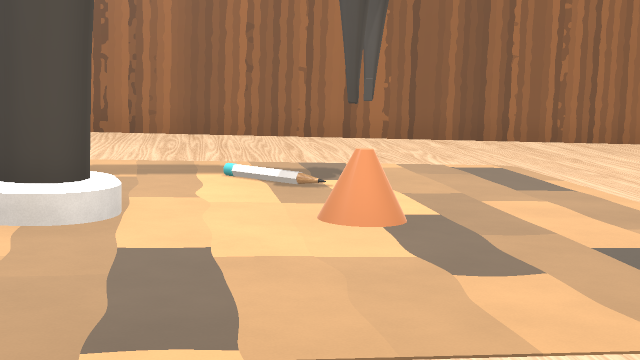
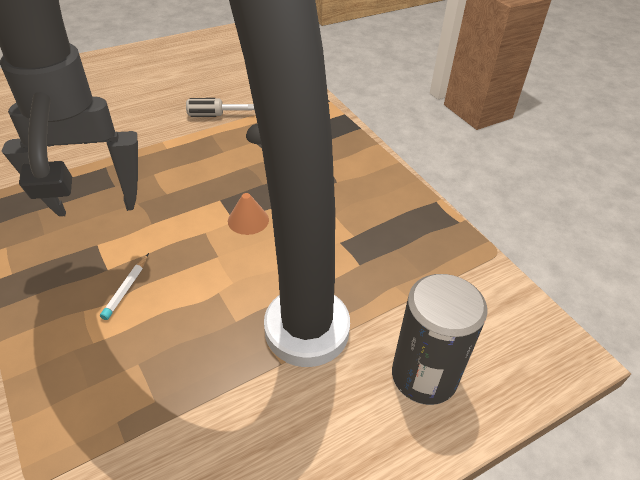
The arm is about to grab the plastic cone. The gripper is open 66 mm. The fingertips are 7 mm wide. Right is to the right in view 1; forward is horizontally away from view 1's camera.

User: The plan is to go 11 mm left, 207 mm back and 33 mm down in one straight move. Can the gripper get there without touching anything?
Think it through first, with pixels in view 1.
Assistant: Path of the gripper's tip: (361, 102) to (356, 176)
Height above the table: 62 mm to 29 mm
After 196 mm, a finger hits the plastic cone at (368, 163).
Answer: No
